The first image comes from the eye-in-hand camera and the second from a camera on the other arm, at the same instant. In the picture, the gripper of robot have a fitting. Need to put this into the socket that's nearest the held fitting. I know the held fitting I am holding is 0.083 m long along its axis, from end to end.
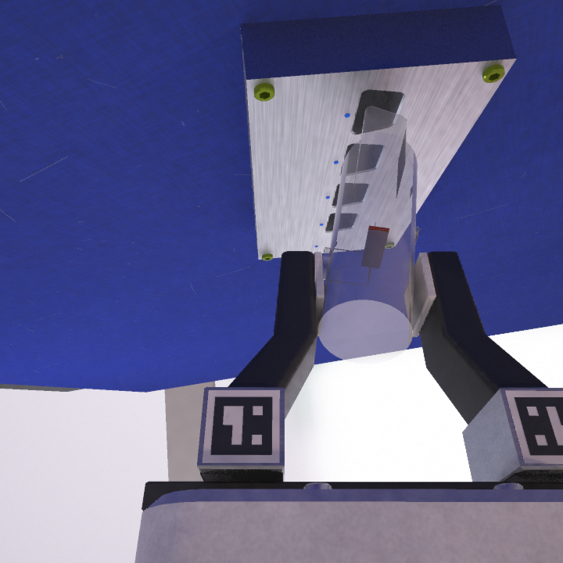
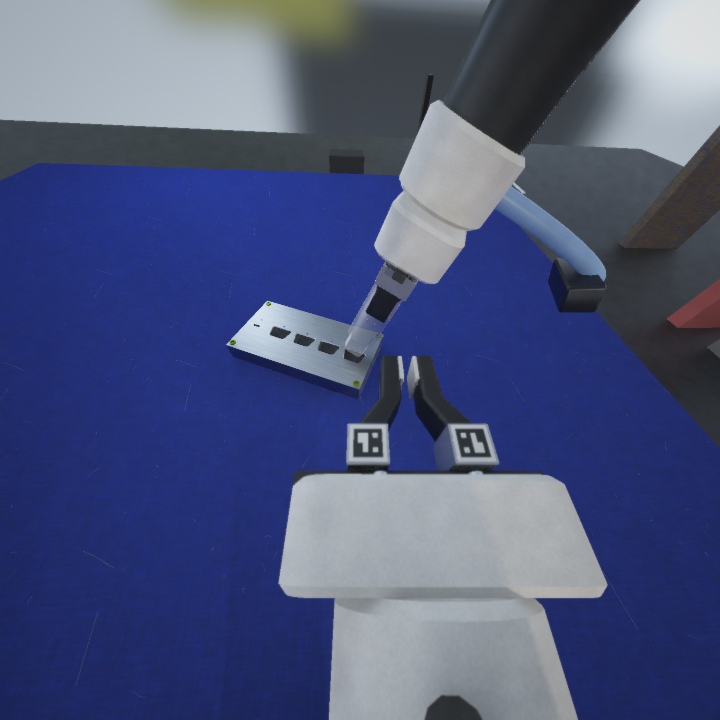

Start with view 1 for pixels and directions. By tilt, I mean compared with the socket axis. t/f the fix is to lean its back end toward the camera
false

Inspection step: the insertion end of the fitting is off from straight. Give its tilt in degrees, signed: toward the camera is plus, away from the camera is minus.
-24°

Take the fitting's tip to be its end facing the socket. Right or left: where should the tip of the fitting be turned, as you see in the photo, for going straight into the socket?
left
